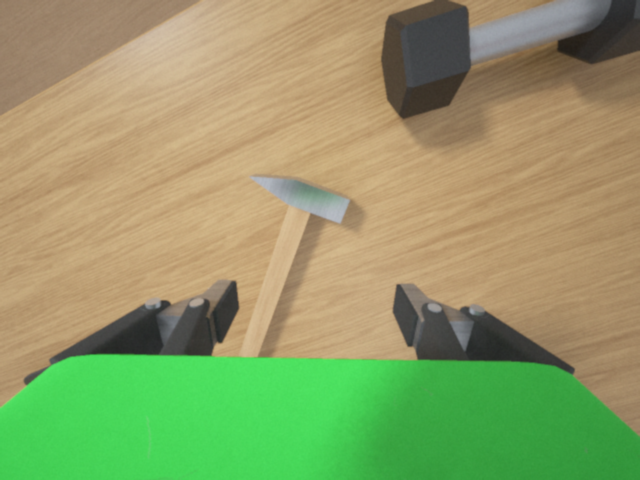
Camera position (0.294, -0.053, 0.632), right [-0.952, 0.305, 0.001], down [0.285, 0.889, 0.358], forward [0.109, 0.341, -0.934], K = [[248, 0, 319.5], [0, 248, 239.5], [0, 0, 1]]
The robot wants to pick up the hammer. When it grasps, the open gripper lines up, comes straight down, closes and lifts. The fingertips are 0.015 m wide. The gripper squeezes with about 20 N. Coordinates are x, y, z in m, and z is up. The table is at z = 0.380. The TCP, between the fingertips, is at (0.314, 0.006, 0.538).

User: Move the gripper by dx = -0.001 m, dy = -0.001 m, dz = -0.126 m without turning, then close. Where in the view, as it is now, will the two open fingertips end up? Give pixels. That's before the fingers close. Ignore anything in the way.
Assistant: (280, 215) and (355, 217)

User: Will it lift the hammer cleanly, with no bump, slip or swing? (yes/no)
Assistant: no
